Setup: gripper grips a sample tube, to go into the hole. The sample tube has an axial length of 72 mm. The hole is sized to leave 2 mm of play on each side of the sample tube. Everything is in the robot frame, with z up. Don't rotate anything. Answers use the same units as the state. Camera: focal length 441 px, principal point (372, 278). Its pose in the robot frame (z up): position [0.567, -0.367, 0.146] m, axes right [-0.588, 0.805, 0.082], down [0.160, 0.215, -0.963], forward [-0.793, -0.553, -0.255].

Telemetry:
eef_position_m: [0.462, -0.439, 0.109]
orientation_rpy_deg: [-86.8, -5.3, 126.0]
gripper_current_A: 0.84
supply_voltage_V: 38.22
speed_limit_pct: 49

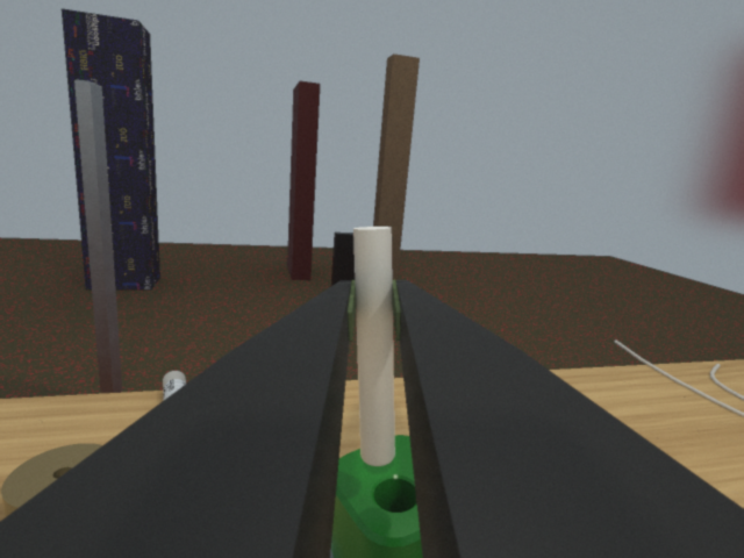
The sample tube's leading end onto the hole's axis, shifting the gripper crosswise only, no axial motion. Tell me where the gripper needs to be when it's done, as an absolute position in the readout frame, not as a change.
[0.457, -0.435, 0.110]
